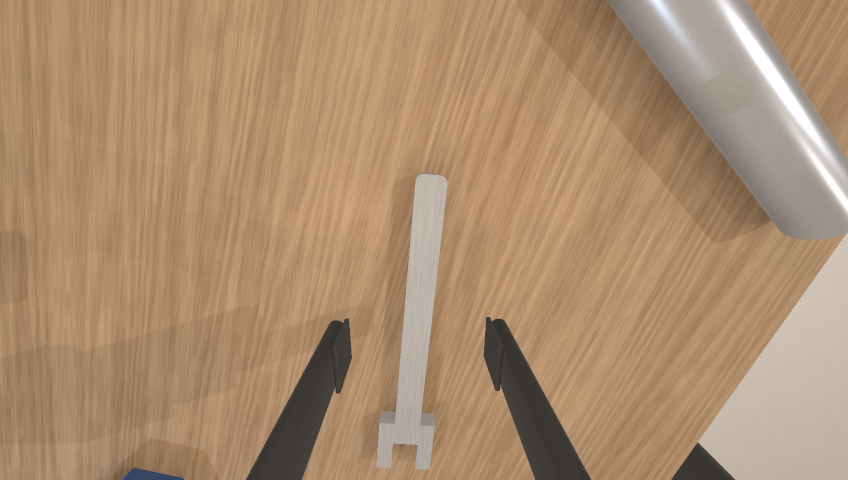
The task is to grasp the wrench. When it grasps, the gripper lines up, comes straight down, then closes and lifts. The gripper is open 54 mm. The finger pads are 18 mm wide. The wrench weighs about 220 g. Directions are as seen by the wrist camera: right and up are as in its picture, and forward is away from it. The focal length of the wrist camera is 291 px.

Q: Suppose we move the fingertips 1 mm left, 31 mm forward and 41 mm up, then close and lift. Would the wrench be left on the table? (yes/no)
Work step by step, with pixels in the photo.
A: Open fingertips: (363, 237) and (469, 237)
Their height above the table: 5 mm
Way in: clear.
The fingers overlap it by 4 mm from their tips.
Width at the pads: 15 mm
Once gripped, the pads press on it head-on.
Weight: about 220 g
Center of mass: (414, 351), 68 mm horizontally from the middle of where it's gripped
The pads can hold that.
Answer: no
